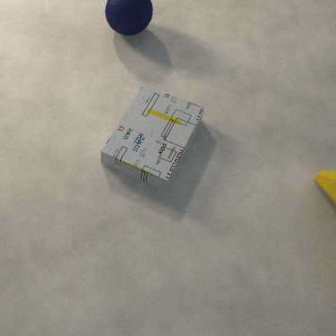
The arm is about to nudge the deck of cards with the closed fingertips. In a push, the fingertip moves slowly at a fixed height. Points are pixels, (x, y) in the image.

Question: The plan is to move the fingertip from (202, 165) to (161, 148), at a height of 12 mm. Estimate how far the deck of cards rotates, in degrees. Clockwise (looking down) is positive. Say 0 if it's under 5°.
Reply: 17
